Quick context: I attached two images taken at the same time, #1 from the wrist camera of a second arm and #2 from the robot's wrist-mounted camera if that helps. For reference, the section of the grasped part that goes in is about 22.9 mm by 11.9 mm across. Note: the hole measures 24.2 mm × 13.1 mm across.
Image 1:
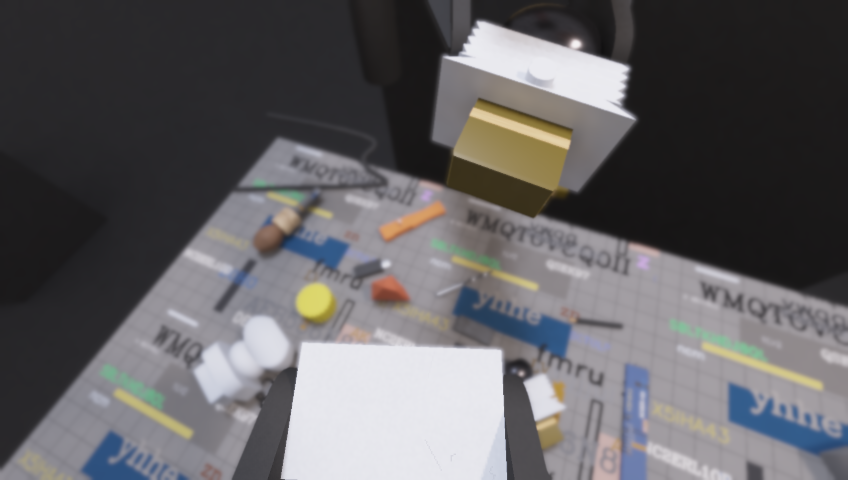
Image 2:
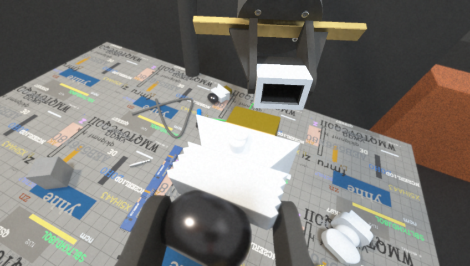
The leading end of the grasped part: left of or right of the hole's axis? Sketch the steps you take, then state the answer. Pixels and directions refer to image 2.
Tip at (257, 119), hole at (281, 94)
Gap along the axis ≈ 34.7 mm
Pushed straight in, it lands at (254, 84)
Its miss has a component of 25.3 px left
Scale that way ≈ 1.58 px/mm
Offset = 25.3 / 1.58 = 16.0 mm
Final answer: left

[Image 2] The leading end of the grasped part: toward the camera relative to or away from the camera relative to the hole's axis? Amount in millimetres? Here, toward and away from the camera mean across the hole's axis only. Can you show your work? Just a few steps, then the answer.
Image 2: tip at (257, 119), hole at (281, 94)
Image 1: tip at (495, 188), hole at (404, 350)
Let g be the gap along the axis, d the offset away from image 2's camera, and s the offset to the right in image 2
s ≈ -16.0 mm
In image 2 it looks 8.3 mm out along the axis: 0.56 g + 0.83 d + 0.09 s = 8.3
In image 1 it looks 35.1 mm out along the axis: 1.0 g - 0.06 d + 0.01 s = 35.1
Solving: g = 34.6 mm, d = -11.6 mm
Final answer: toward, 11.6 mm

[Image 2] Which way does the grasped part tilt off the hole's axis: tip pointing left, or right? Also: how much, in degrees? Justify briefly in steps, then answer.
Tip at (257, 119)
50 mm back along its center line: (212, 215)
If it were straight, that would be at (265, 221)
The difference has a component of 53.0 px left
At about 2.94 px/mm, that's 53.0 / 2.94 = 18.0 mm
Its back end leans asin(18.0 / 50) = 21° that way, so its tip points right
Final answer: right, 21 degrees
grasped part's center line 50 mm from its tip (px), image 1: (544, 58)
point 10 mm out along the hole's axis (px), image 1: (407, 301)
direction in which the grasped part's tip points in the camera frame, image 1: [-0.38, 0.82, -0.44]
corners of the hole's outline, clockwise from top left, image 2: (264, 84), (302, 86), (297, 103), (262, 102)
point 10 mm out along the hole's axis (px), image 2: (284, 103)
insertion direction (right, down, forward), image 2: [0.03, -0.69, 0.73]
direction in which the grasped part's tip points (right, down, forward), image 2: [0.38, -0.70, 0.60]
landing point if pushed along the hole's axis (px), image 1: (503, 352)

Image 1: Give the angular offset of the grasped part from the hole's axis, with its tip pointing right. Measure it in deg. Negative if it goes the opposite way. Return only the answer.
-19

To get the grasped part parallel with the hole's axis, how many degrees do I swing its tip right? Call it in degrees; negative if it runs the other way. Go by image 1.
19
